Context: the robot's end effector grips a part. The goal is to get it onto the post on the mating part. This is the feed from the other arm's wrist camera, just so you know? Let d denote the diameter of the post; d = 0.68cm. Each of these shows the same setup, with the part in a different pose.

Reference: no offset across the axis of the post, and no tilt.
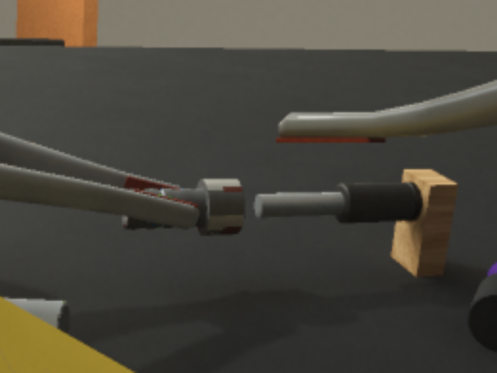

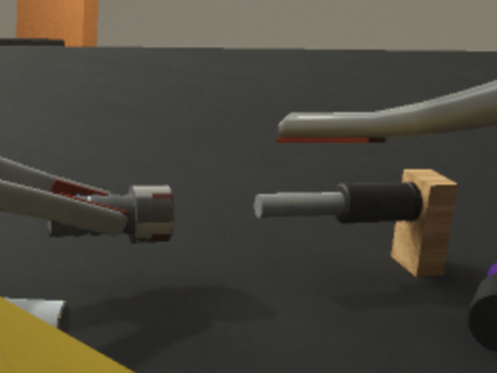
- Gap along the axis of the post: 24.9 mm

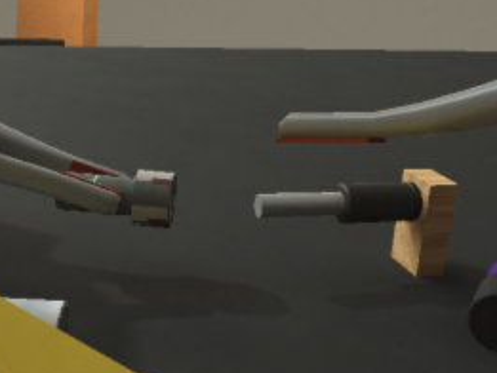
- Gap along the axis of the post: 23.2 mm

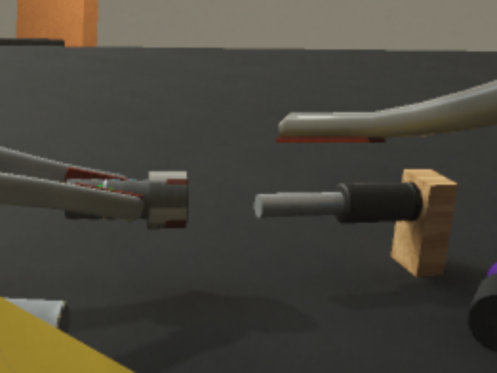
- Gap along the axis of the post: 21.1 mm

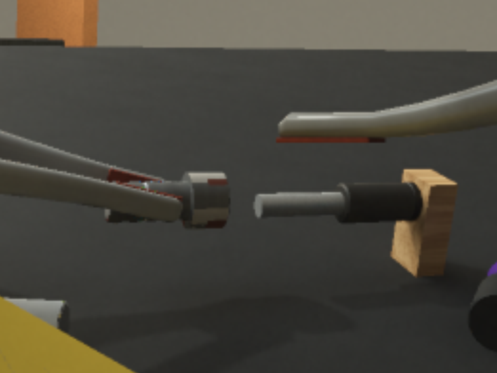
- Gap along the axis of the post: 11.2 mm

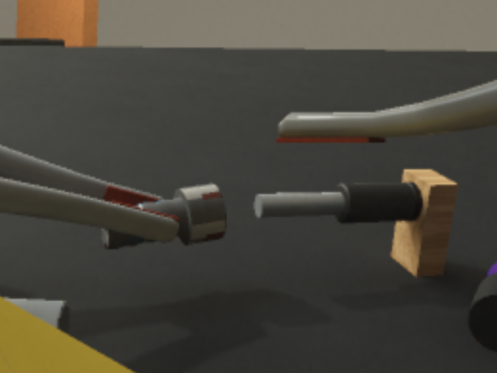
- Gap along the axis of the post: 12.2 mm

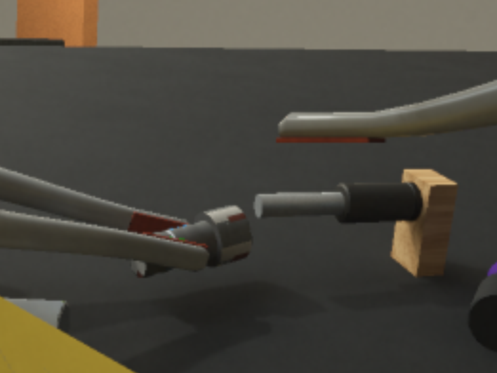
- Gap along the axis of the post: 5.6 mm

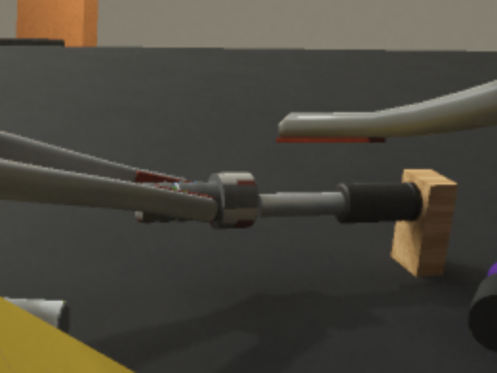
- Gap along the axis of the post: 3.3 mm
